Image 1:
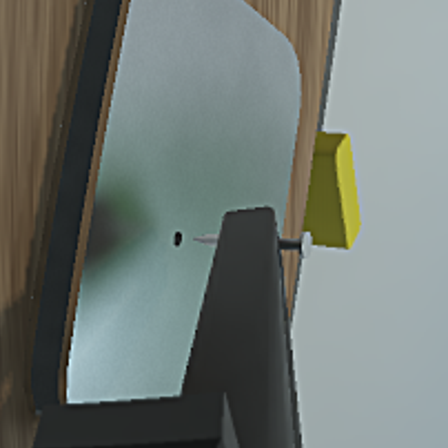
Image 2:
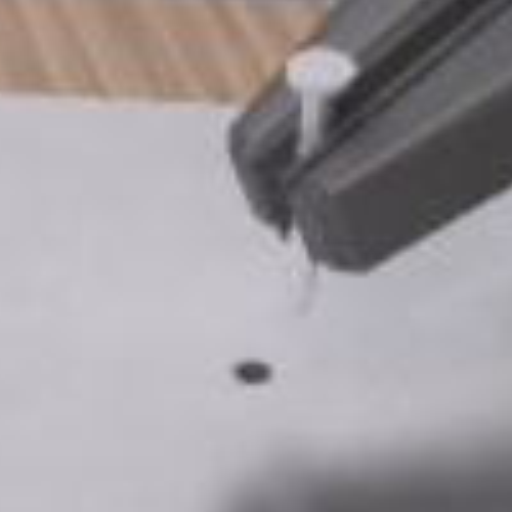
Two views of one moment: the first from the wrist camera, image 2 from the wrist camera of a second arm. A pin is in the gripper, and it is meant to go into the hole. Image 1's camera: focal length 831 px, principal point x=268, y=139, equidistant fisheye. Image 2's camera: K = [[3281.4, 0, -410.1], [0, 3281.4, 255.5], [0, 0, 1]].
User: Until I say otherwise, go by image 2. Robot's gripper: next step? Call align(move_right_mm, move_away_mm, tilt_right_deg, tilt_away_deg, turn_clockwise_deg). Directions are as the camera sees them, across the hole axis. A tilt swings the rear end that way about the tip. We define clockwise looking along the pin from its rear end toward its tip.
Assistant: align(-3.8, 0.4, -1, 4, 0)
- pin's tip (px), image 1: x=193, y=238
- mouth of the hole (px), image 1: x=177, y=239
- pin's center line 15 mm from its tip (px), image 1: x=249, y=242
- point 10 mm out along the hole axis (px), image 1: x=213, y=244
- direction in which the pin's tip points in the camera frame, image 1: [-0.91, 0.00, 0.41]
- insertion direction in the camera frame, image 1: [-0.91, -0.07, 0.41]
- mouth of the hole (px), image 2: x=252, y=372
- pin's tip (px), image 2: x=296, y=322
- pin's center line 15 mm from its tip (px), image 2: x=309, y=195
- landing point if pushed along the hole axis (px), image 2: x=292, y=377
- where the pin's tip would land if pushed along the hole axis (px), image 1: x=170, y=235
